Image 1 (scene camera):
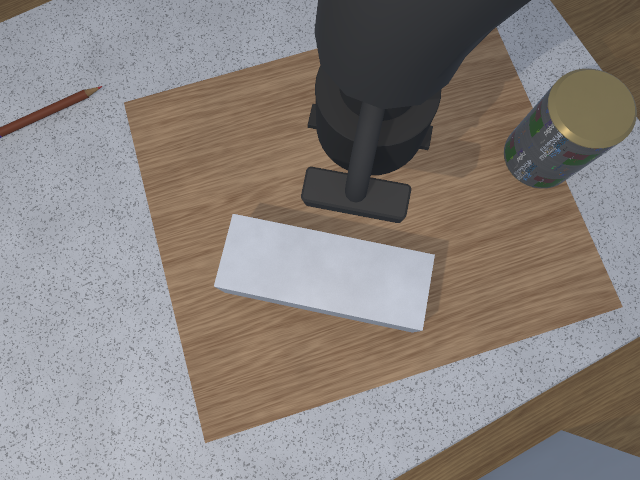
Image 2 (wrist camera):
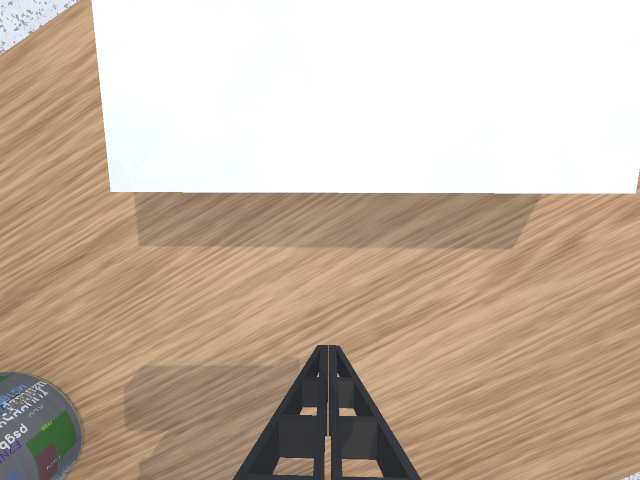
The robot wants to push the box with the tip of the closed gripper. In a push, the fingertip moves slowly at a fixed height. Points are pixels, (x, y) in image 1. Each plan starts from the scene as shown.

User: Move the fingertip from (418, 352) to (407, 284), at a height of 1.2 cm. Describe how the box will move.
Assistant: It slides, and turns counterclockwise by about 20° (seen from above).

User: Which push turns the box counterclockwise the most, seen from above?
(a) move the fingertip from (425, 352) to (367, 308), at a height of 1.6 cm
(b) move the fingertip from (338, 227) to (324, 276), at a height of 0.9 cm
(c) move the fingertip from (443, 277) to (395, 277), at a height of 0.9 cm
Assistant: (a)

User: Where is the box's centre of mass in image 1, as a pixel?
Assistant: (324, 274)

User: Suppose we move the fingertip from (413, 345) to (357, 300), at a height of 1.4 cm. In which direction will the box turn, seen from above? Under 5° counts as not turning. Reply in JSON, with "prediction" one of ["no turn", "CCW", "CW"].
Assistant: {"prediction": "CCW"}

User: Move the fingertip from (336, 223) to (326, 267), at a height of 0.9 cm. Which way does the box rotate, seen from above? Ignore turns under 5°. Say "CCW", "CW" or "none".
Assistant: none

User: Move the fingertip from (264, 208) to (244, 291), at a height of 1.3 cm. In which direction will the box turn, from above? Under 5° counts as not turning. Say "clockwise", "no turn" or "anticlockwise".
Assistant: anticlockwise

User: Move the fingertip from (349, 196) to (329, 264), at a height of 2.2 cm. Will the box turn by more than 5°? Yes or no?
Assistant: No

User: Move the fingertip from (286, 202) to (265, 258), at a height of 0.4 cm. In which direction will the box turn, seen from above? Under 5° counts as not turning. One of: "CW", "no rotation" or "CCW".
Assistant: CCW

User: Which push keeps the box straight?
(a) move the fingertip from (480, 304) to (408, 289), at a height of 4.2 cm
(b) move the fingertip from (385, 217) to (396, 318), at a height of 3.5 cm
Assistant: (a)
